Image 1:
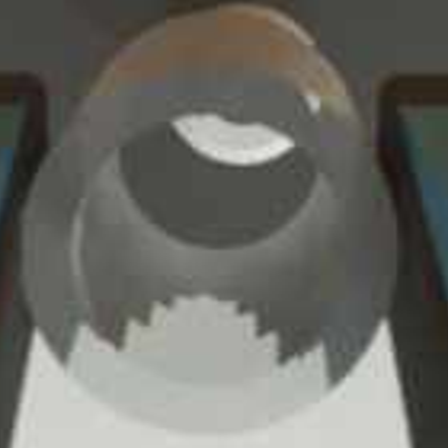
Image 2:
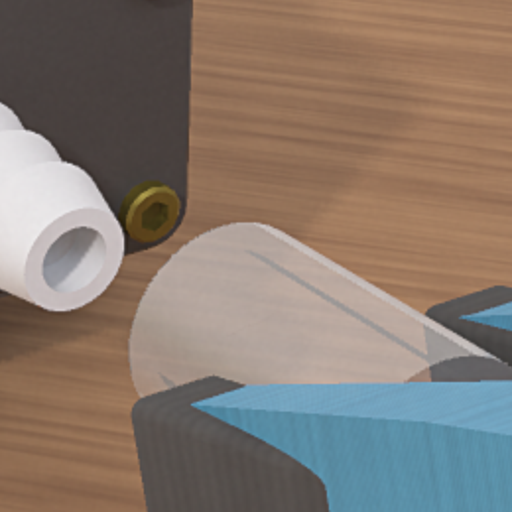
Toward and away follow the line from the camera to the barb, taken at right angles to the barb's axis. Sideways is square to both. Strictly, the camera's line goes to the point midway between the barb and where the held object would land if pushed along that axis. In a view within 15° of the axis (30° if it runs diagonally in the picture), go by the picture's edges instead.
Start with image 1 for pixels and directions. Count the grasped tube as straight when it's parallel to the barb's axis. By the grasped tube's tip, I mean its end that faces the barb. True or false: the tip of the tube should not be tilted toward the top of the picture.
True
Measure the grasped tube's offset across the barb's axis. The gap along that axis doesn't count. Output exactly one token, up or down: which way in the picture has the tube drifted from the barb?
down
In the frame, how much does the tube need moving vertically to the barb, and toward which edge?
3.8 mm, toward the top edge
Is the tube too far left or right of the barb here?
left
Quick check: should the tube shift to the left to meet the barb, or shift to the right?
It should shift to the right.
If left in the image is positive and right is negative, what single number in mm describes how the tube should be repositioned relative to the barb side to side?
-2.0 mm
